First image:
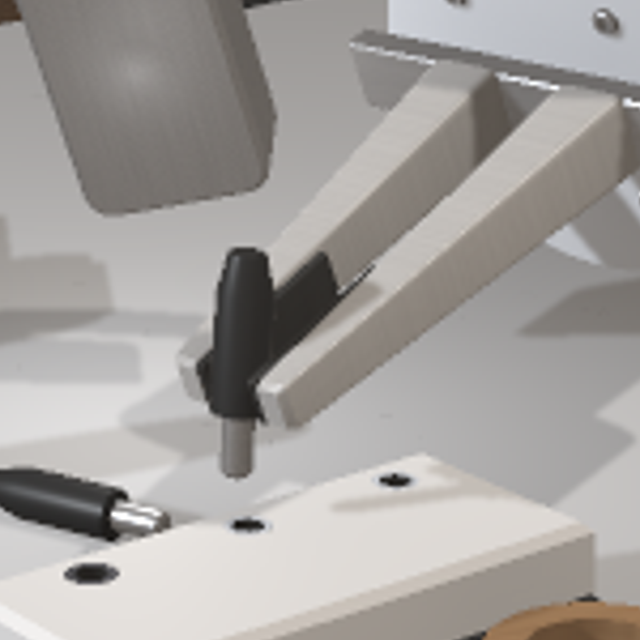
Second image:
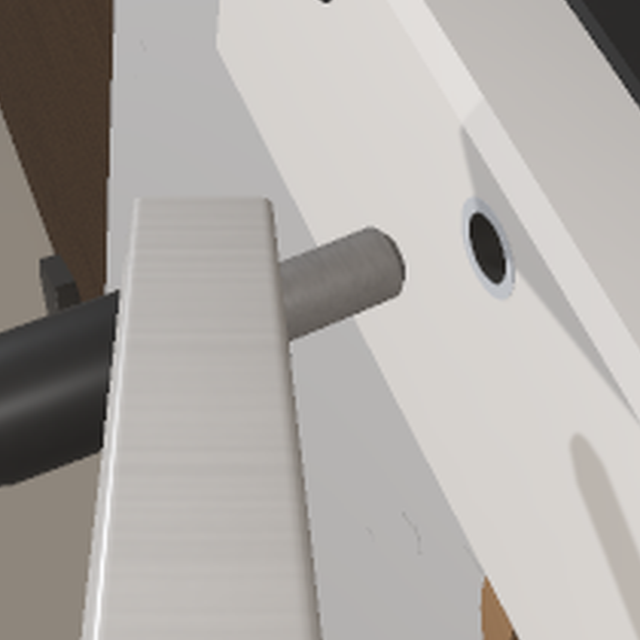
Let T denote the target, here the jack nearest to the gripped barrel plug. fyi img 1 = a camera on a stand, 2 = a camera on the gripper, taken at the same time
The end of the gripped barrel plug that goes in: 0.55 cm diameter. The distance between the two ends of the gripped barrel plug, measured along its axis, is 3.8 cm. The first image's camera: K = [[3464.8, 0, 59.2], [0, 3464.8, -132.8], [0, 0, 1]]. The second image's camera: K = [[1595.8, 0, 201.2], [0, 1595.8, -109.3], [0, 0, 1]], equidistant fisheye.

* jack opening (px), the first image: (248, 525)
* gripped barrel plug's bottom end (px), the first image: (236, 475)
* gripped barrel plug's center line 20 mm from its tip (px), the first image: (242, 359)
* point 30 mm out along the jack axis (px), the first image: (245, 354)
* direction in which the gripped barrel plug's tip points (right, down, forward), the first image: [-0.04, 0.99, 0.14]
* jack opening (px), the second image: (487, 248)
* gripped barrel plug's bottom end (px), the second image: (391, 258)
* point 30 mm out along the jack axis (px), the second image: (106, 370)
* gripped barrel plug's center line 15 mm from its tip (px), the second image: (204, 333)
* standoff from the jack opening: 8 mm
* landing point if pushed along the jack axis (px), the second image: (491, 224)
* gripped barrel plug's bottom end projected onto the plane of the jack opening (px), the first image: (236, 521)
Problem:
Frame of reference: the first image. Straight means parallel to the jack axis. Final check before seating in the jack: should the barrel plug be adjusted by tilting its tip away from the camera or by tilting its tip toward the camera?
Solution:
It should be adjusted by tilting its tip 4° away from the camera.
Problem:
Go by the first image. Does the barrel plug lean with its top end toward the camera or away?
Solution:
away
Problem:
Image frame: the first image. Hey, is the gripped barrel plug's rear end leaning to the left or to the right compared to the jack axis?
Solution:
right
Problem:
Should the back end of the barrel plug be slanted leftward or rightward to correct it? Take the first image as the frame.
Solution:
It should be slanted leftward.
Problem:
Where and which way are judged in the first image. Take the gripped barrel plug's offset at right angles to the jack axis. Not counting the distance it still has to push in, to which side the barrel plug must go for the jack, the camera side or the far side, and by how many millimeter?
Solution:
To the camera side, 2 mm.
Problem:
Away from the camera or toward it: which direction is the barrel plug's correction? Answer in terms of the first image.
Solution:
Toward the camera.
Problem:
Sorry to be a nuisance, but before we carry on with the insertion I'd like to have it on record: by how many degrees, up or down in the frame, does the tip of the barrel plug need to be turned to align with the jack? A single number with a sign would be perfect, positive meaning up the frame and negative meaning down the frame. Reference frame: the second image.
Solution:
-4°
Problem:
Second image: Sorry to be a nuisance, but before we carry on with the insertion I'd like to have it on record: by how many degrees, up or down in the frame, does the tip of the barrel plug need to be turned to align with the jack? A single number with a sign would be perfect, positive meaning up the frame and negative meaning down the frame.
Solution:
-4°
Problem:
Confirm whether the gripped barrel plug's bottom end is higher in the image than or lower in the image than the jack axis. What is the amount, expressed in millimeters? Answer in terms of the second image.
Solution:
2 mm higher
